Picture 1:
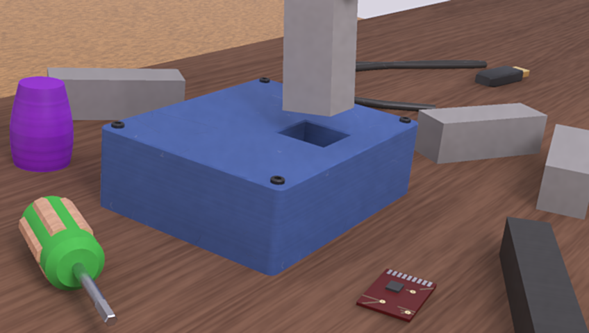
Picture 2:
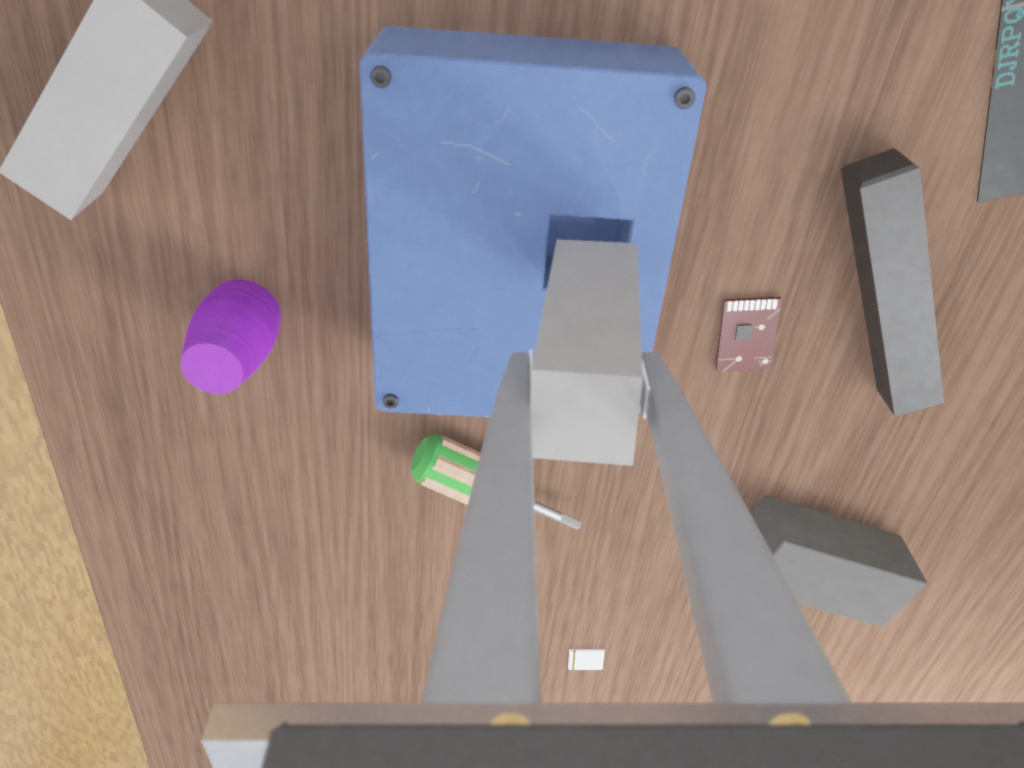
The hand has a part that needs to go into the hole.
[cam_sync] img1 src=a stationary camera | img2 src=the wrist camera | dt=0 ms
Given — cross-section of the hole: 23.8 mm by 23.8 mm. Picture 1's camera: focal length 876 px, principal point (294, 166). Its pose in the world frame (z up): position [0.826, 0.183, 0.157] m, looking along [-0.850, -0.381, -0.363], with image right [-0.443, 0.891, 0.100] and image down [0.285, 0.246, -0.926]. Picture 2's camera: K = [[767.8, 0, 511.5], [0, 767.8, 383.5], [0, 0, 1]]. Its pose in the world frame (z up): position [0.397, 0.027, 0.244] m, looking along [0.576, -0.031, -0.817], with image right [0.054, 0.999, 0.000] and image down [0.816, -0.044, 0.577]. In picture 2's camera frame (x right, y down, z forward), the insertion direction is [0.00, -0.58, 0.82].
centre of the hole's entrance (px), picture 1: (314, 132)
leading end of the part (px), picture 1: (318, 108)
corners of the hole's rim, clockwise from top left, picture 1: (275, 131), (305, 120), (351, 133), (323, 146)
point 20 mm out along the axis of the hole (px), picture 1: (319, 88)
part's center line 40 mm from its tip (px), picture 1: (321, 13)
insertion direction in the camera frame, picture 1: [-0.10, 0.93, 0.36]
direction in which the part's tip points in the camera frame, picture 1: [-0.02, 0.96, 0.26]
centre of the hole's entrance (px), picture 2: (586, 255)
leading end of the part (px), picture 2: (594, 278)
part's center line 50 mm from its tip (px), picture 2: (587, 367)
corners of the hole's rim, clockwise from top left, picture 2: (550, 215), (632, 220), (620, 293), (542, 288)
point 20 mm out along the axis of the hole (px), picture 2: (591, 287)
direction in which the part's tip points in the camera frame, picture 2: [0.12, -0.53, 0.84]
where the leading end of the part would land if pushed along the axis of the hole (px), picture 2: (591, 260)
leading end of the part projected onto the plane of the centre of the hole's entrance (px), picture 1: (315, 134)

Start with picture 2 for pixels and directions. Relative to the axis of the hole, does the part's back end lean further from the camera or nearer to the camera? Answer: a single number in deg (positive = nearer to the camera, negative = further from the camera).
4.5

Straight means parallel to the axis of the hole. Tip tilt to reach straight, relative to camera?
4.5° toward the camera.

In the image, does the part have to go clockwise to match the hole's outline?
Yes.

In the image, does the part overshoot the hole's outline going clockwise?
No.

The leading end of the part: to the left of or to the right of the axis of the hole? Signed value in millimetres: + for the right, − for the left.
1.2

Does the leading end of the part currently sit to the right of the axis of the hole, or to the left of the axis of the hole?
right

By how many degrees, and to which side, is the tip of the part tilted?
6.2° to the right

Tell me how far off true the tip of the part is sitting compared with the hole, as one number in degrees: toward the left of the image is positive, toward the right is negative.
-6.2°

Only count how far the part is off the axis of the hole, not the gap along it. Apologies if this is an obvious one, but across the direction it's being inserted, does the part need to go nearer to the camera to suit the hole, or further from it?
nearer

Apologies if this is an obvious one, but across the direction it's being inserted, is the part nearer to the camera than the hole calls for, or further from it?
further
